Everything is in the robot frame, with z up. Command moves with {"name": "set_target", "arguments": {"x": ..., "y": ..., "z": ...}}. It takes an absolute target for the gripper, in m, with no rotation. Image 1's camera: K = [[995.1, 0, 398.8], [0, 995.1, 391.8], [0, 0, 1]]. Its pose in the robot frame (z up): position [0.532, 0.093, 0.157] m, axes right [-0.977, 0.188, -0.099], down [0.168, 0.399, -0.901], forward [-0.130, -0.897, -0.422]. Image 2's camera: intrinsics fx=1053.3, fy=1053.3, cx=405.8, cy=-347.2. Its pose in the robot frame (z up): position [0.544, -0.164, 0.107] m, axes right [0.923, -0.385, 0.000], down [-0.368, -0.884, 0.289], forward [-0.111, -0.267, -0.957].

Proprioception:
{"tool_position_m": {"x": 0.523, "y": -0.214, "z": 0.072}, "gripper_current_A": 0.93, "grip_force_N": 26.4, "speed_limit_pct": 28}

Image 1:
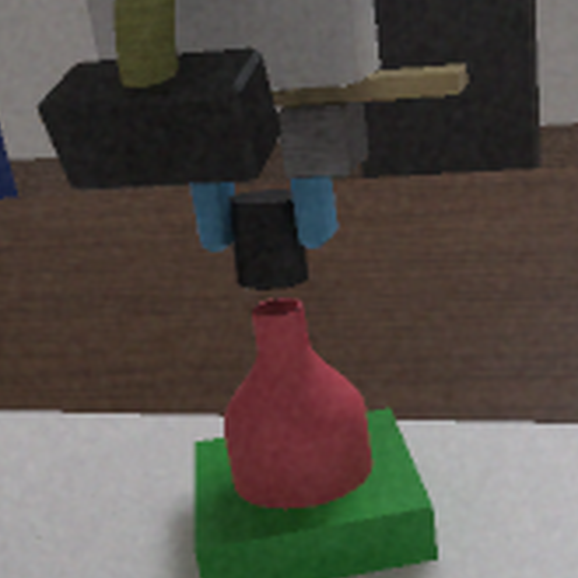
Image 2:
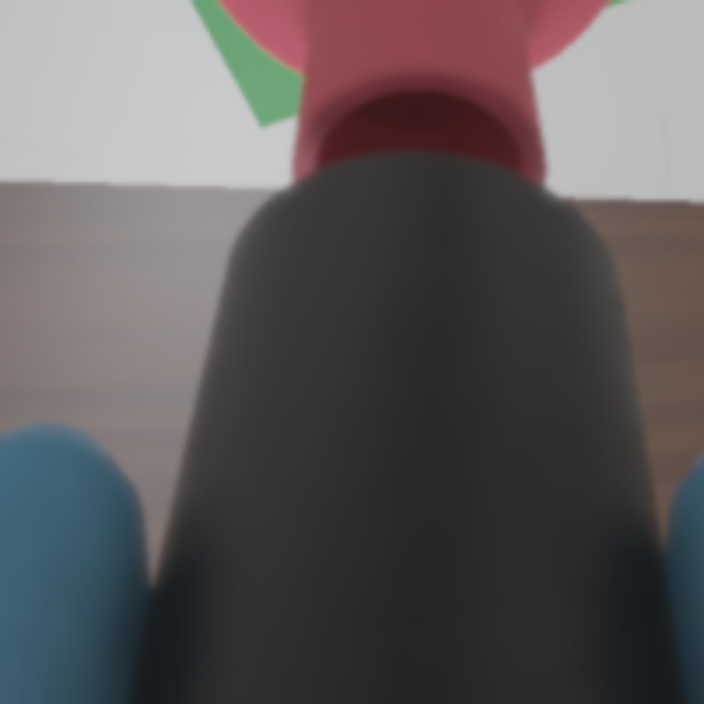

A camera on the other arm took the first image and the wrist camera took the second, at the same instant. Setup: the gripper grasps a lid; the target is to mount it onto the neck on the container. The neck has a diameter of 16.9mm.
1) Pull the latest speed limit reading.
28%
